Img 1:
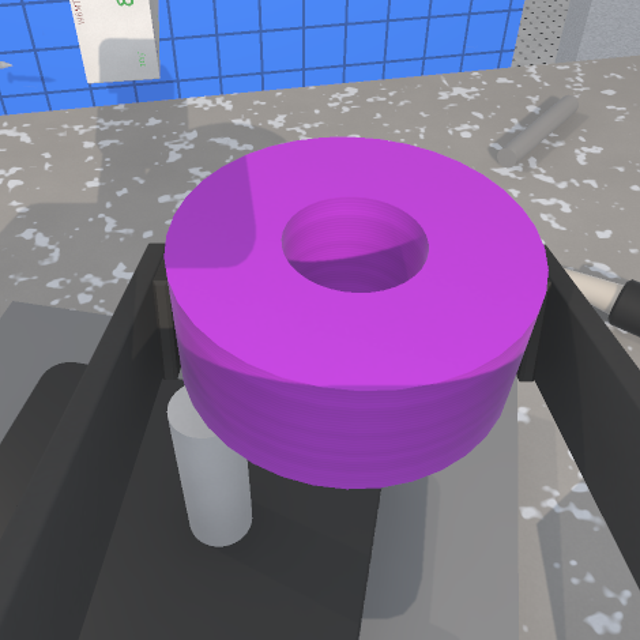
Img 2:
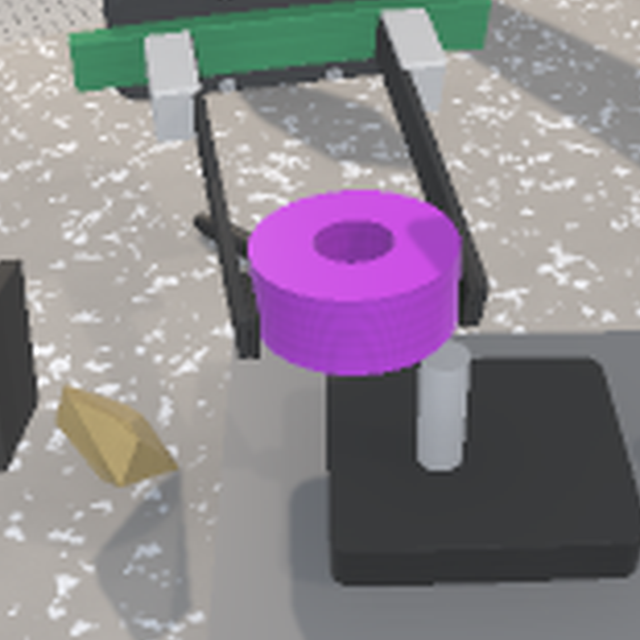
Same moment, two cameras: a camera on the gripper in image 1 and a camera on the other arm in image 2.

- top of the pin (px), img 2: (445, 355)
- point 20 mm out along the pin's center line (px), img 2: (448, 293)
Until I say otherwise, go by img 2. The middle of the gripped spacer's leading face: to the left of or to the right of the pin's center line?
left
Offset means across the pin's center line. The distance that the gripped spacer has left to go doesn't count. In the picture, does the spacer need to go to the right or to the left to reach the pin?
It needs to go to the right.
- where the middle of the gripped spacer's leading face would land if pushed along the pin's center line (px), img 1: (341, 413)
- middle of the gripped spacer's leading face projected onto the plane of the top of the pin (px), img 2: (356, 365)
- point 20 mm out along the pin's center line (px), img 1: (192, 325)
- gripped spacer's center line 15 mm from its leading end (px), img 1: (351, 274)
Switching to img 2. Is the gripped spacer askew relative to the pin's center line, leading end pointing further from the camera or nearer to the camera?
nearer
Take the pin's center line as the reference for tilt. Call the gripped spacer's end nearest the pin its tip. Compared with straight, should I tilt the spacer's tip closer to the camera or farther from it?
Farther from the camera.
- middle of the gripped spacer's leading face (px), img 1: (345, 345)
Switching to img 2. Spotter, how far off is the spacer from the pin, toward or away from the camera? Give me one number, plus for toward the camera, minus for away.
+5.2 mm
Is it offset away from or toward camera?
Toward
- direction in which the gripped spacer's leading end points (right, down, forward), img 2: [0.05, 0.78, 0.62]
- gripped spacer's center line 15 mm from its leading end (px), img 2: (354, 262)
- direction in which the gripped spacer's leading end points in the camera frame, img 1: [-0.02, 0.68, 0.73]
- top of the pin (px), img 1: (204, 407)
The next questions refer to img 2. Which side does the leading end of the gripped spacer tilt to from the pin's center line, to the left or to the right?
right
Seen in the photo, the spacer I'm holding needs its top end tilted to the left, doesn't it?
No
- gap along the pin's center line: 16.7 mm
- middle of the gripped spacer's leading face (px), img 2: (356, 313)
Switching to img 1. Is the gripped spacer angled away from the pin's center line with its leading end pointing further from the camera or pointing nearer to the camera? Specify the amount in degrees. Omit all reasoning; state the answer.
further, 2°
